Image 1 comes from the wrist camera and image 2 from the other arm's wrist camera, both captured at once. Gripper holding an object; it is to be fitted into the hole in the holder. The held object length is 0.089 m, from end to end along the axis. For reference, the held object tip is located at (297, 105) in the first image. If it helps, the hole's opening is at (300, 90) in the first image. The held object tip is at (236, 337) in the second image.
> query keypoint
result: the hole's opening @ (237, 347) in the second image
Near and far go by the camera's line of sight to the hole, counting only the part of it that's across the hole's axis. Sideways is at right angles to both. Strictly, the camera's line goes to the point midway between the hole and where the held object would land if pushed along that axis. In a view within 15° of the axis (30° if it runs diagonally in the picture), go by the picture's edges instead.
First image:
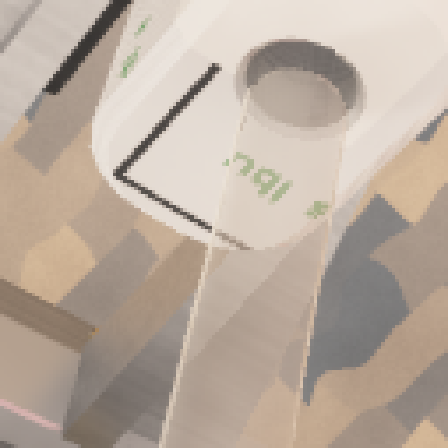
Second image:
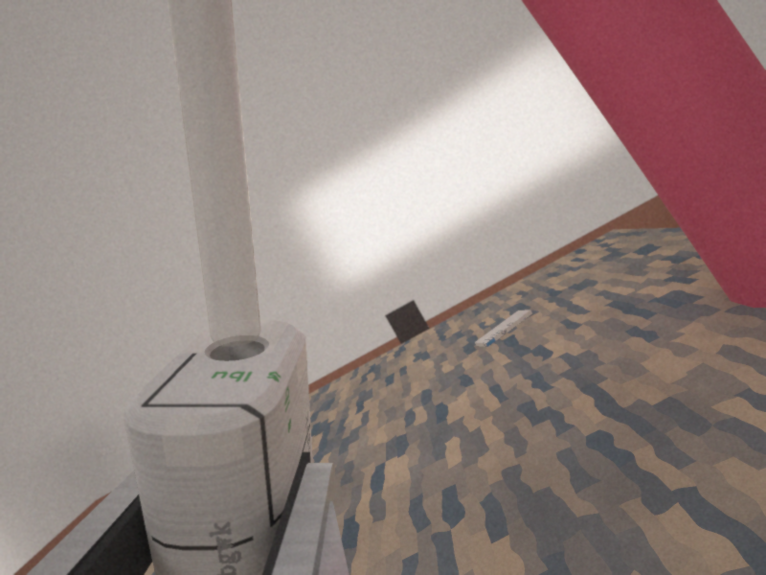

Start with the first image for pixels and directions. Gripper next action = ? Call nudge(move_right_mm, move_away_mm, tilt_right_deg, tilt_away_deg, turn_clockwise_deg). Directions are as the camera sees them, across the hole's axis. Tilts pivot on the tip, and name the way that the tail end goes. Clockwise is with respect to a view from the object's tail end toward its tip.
nudge(0.0, 0.0, 0, 0, 0)
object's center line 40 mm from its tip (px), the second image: (208, 78)
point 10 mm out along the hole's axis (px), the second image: (231, 291)
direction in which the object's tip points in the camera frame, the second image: [0.00, 0.96, 0.29]
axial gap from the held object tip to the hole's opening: 2 mm
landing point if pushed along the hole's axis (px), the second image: (237, 347)
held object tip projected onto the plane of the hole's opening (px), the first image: (300, 90)
